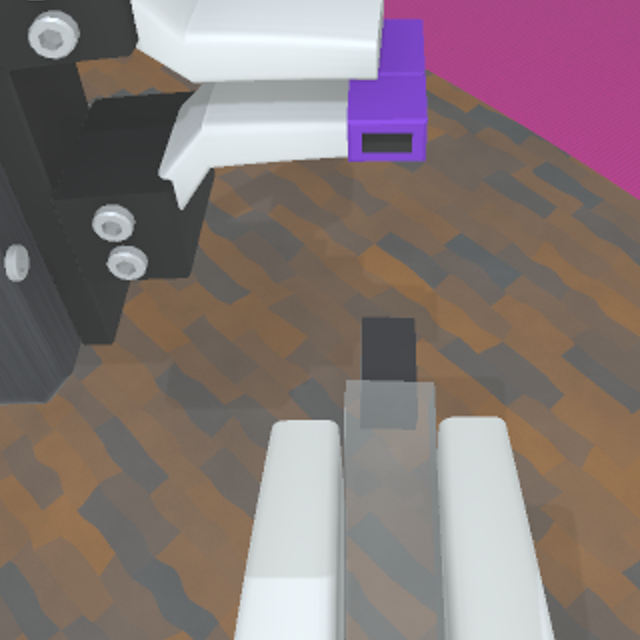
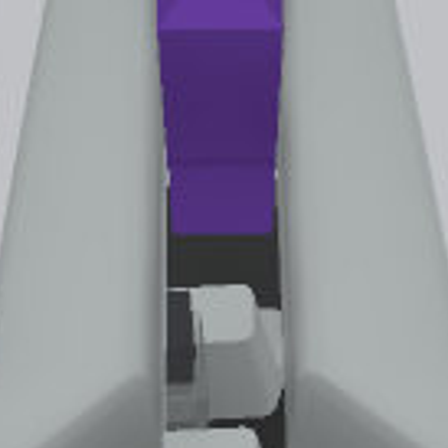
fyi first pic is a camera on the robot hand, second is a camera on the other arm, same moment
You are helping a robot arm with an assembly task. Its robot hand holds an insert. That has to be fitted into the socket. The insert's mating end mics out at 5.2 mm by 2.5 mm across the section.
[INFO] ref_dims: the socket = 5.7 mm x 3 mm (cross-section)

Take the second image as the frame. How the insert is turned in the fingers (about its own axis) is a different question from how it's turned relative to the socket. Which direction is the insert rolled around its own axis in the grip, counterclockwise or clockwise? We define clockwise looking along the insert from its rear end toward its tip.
clockwise
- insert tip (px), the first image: (387, 324)
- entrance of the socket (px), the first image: (387, 142)
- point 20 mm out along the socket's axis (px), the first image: (387, 269)
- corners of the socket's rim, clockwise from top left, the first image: (361, 133), (412, 132), (412, 152), (362, 153)
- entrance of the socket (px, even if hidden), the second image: (221, 174)
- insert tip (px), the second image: (177, 318)
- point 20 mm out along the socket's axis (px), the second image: (223, 298)
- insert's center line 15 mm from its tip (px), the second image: (176, 383)
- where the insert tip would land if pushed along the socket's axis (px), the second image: (164, 175)
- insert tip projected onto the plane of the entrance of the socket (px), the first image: (387, 167)
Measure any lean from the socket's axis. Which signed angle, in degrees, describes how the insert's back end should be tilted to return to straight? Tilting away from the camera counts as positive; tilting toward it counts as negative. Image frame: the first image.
-2.6°
